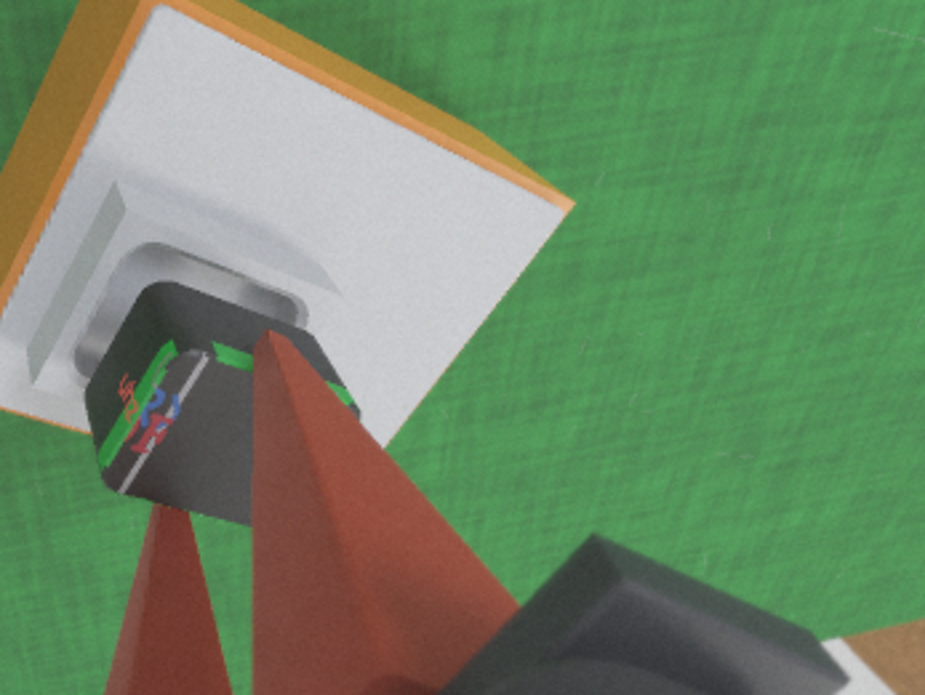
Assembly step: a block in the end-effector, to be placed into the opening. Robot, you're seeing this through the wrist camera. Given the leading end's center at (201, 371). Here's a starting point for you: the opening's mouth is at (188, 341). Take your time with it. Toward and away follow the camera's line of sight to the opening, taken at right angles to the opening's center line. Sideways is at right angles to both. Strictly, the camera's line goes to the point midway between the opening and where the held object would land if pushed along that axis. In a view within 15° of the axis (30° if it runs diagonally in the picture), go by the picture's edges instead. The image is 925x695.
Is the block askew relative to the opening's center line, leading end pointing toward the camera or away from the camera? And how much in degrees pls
0°

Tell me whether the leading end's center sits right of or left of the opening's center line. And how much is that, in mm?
Right, 0.1 mm
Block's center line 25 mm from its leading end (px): (230, 440)
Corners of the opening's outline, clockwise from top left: (138, 242), (310, 308), (231, 426), (65, 375)
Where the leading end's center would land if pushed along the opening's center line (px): (189, 342)
